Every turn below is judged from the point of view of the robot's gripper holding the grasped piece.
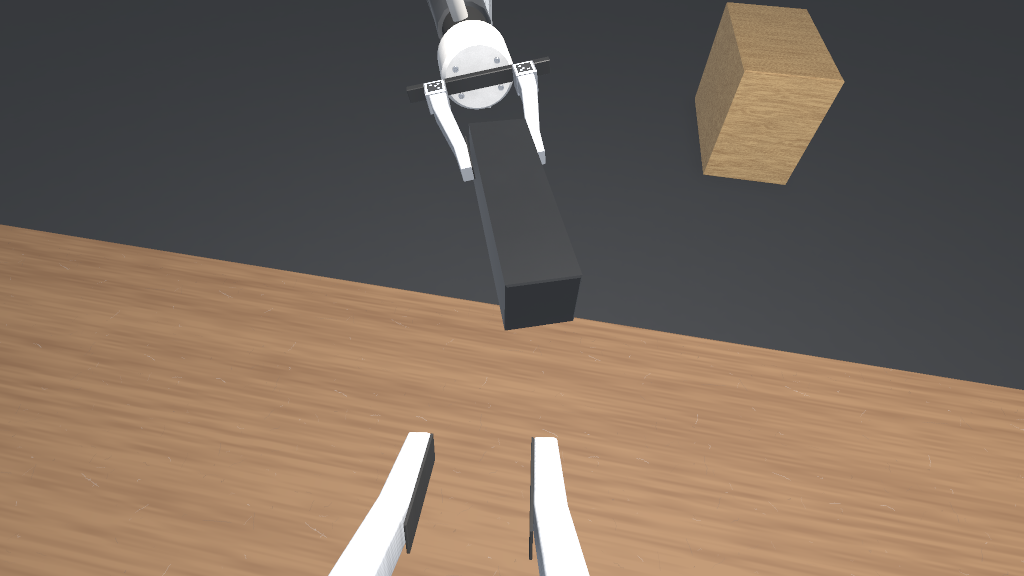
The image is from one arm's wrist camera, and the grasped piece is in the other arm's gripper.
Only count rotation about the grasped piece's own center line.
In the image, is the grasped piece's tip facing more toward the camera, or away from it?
Toward
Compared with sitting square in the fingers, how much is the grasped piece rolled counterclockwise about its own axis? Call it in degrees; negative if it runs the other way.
8.0
